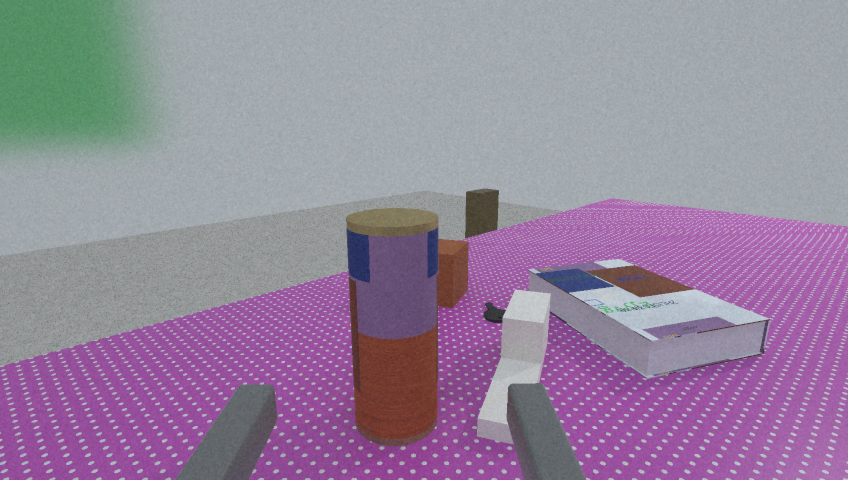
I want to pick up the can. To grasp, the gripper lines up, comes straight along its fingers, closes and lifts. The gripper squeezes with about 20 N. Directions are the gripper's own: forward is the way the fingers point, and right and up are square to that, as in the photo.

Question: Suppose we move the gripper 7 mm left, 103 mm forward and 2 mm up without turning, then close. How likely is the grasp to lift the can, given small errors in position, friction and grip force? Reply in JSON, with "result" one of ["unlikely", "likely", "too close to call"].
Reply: {"result": "unlikely"}
